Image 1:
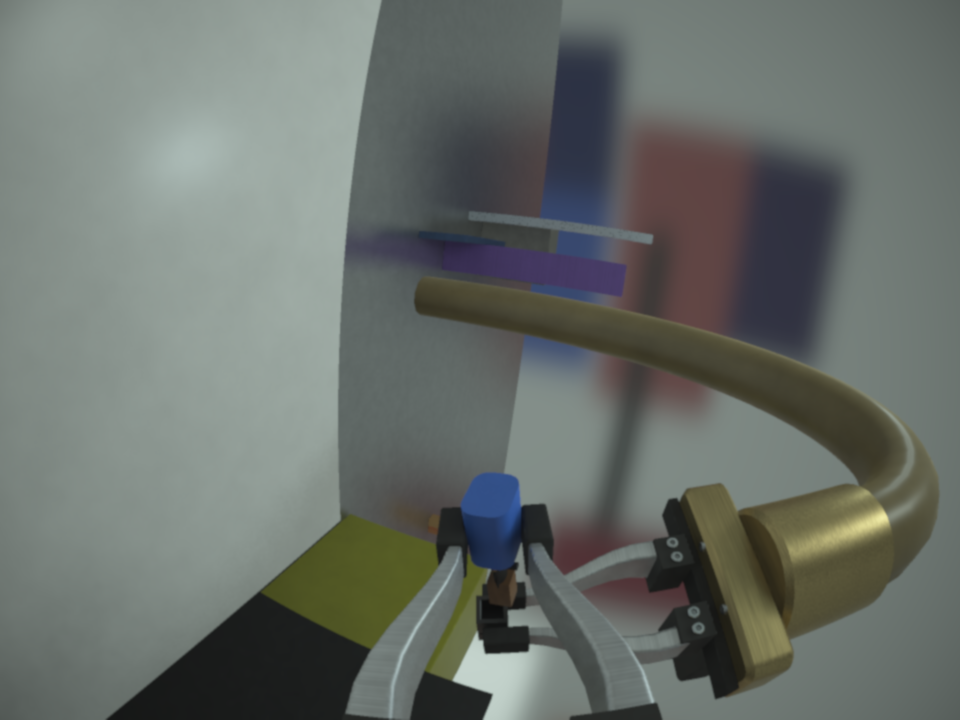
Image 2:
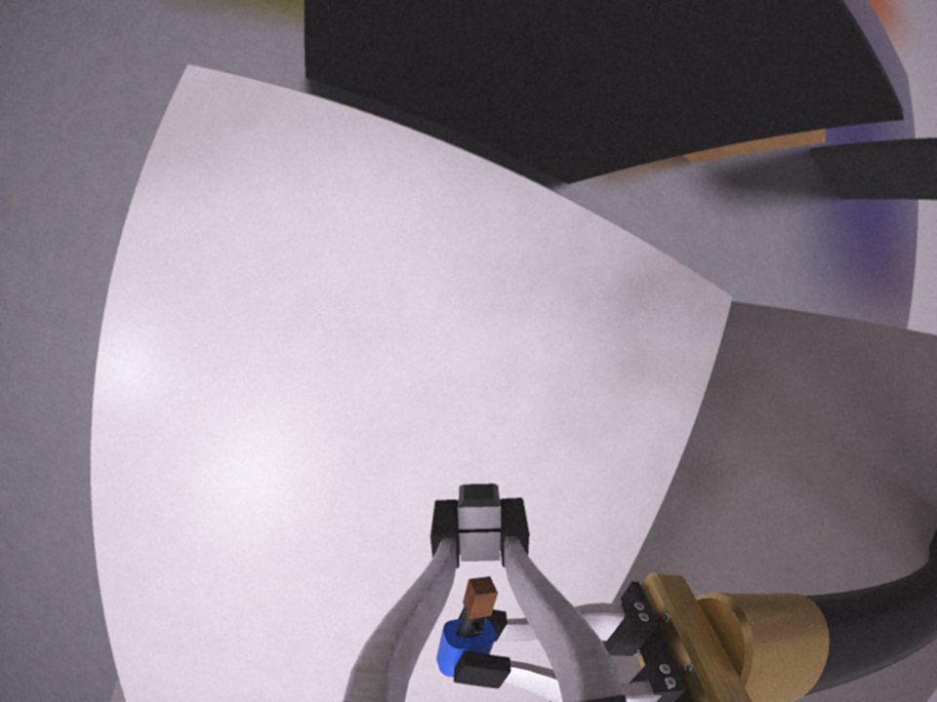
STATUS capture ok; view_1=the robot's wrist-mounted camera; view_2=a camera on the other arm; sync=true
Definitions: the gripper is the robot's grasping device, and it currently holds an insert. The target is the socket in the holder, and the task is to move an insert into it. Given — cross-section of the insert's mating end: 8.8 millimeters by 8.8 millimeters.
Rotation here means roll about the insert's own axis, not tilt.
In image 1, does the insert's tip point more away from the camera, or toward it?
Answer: Away
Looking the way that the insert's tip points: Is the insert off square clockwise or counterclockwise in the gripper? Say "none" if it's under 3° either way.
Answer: Clockwise
